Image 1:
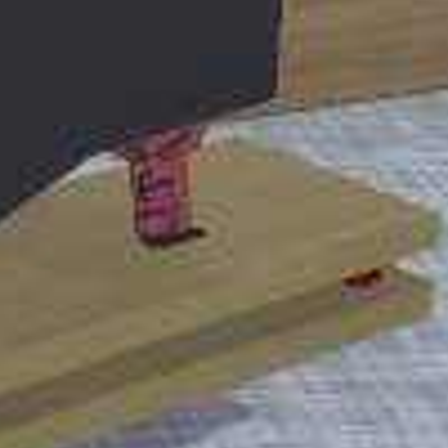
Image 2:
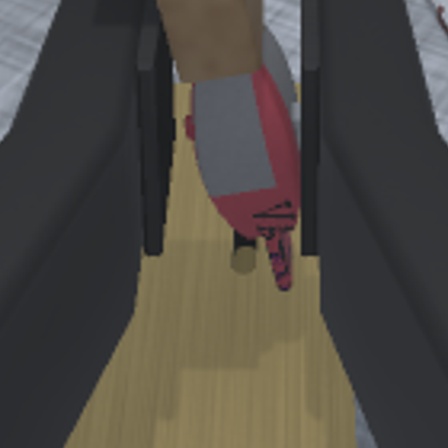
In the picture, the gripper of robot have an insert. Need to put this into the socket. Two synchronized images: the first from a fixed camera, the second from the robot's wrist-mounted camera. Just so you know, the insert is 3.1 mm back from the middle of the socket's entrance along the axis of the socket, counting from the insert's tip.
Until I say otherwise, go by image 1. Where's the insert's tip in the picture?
(164, 233)

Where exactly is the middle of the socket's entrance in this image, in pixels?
(175, 237)

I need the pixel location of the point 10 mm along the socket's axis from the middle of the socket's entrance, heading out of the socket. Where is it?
(180, 135)

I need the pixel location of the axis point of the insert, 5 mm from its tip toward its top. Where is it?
(159, 178)

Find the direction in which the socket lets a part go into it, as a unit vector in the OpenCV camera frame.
[-0.06, 0.86, 0.50]

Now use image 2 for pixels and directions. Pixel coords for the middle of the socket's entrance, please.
(245, 246)

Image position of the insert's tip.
(285, 266)

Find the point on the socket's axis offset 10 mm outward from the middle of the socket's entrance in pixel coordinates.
(243, 170)

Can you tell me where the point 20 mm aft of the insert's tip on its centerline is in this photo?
(243, 106)

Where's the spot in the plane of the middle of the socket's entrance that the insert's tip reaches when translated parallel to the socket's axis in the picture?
(285, 290)

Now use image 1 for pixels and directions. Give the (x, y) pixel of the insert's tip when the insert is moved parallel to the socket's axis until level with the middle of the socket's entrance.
(163, 265)

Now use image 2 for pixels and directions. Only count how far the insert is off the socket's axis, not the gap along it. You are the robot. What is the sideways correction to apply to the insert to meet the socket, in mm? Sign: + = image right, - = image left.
-4 mm

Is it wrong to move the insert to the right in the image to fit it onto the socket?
Yes

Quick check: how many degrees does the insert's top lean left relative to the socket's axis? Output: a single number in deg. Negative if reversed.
12

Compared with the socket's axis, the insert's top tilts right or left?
Left

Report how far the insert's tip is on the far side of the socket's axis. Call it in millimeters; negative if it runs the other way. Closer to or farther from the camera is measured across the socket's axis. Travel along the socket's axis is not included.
-6
